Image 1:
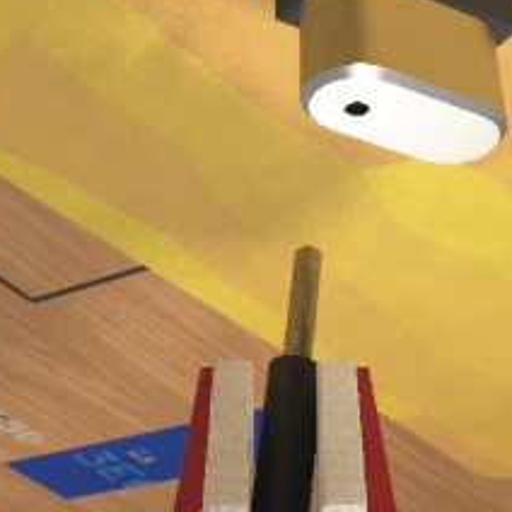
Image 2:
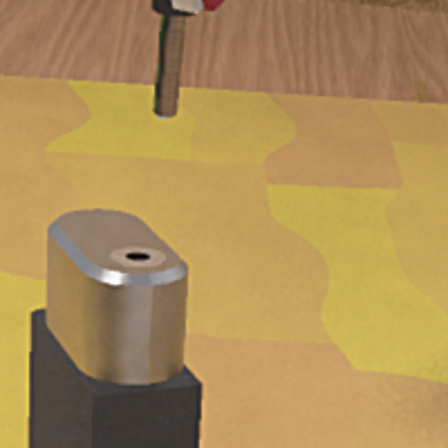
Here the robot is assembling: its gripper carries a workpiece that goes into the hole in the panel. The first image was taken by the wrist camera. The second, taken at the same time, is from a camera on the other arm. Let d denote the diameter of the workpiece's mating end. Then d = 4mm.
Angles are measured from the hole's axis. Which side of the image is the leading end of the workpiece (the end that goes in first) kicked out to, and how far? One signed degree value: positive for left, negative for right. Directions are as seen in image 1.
-6°
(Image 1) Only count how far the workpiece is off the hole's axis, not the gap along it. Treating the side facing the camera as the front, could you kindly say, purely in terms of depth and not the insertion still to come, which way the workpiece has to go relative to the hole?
Toward the back
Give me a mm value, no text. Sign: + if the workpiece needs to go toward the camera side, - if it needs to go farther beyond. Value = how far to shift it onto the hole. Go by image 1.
-5
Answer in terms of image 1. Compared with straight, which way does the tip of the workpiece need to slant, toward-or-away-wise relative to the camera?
Toward the camera
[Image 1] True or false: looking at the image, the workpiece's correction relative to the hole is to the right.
True
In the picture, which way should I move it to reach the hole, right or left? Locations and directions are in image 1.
right
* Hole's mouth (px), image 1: (356, 108)
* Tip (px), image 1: (308, 250)
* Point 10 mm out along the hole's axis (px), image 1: (359, 162)
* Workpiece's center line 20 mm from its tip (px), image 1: (294, 382)
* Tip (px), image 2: (164, 115)
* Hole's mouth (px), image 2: (137, 256)
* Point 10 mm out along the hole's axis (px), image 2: (140, 201)
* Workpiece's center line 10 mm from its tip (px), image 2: (169, 57)
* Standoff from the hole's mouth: 28 mm
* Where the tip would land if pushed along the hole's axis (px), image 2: (157, 276)
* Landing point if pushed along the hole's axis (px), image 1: (306, 91)
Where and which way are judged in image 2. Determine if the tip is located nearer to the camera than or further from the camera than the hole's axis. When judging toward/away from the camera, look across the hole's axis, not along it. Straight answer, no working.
Nearer
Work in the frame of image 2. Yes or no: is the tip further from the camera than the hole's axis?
No
